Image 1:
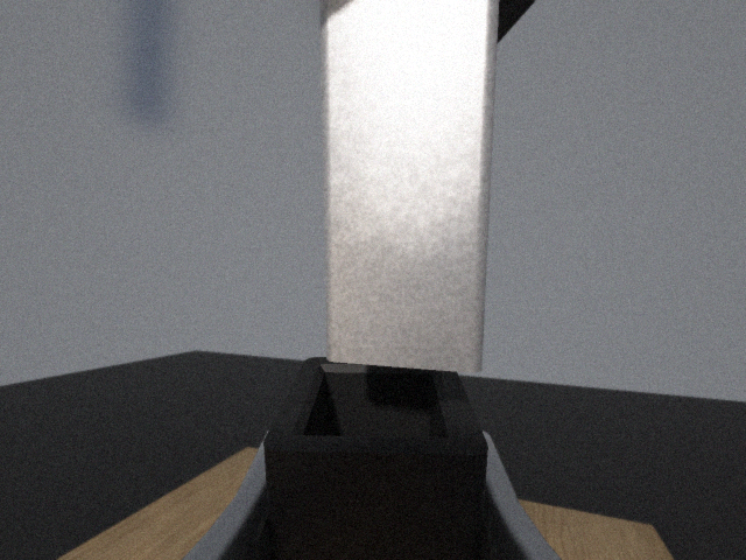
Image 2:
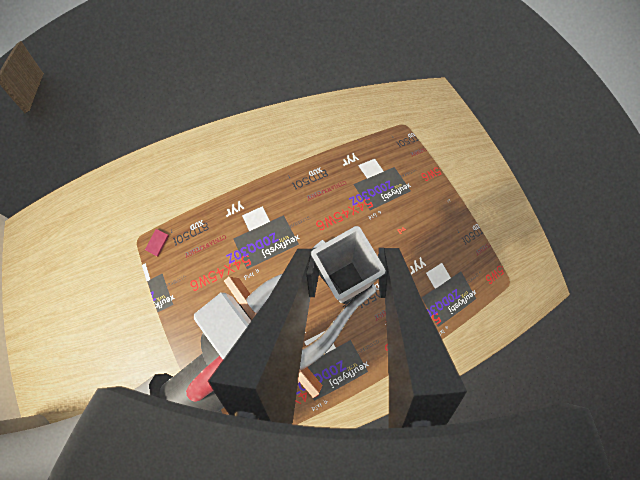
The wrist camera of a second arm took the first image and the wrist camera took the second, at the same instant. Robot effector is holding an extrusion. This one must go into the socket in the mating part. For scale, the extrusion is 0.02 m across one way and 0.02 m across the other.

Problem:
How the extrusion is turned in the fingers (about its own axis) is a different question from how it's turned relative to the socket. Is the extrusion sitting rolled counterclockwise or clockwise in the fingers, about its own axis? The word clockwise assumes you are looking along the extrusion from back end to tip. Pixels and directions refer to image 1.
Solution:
Counterclockwise
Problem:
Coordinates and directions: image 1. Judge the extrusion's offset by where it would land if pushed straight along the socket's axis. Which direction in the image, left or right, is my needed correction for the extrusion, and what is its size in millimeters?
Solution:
Left, 4.9 mm
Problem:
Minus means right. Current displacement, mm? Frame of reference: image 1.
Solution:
-4.9 mm
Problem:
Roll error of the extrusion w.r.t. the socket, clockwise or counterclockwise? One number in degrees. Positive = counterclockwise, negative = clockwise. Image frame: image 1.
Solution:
-10
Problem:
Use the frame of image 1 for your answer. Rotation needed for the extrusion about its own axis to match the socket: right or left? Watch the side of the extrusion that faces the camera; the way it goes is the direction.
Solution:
Right
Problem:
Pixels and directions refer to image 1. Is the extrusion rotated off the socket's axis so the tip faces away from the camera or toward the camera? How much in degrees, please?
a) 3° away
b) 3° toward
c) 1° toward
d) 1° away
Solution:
b
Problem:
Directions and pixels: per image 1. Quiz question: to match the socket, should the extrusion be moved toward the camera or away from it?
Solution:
Away from it
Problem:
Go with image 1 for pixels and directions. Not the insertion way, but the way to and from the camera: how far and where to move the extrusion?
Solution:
3.4 mm farther from the camera
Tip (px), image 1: (408, 342)
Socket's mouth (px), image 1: (376, 394)
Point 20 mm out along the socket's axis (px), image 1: (377, 275)
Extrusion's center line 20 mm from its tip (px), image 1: (410, 207)
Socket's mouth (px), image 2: (347, 272)
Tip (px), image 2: (347, 281)
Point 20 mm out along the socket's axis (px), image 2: (345, 269)
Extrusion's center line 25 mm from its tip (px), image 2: (347, 276)
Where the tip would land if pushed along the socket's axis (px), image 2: (347, 282)
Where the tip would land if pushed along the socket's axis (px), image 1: (407, 406)
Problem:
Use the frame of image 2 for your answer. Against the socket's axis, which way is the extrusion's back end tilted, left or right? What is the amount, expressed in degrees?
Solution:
Right, 2°
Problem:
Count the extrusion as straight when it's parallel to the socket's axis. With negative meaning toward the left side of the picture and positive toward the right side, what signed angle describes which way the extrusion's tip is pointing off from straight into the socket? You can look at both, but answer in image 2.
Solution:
-2°
